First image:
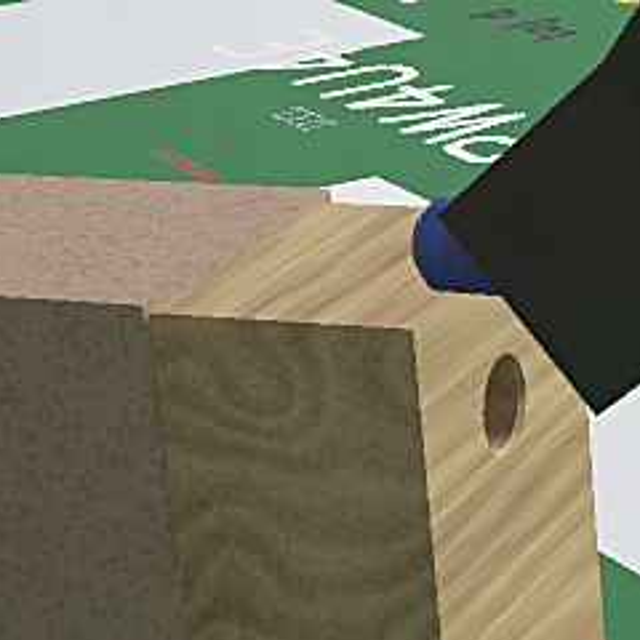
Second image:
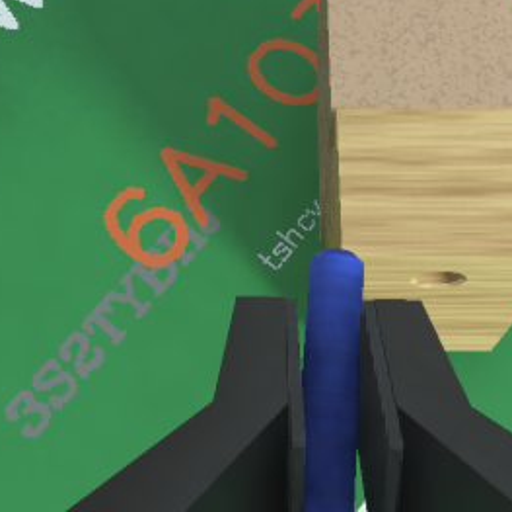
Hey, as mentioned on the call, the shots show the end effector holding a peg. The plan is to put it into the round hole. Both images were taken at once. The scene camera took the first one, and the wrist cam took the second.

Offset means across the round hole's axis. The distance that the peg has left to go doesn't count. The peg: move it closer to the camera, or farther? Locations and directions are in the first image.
Farther

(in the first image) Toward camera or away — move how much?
22 mm away from the camera.

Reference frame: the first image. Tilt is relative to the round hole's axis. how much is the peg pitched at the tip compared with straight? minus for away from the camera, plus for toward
-5°

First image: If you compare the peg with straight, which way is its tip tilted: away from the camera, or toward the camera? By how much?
Away from the camera, 5 degrees

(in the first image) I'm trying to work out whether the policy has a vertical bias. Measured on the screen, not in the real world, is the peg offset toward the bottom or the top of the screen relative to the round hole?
Top
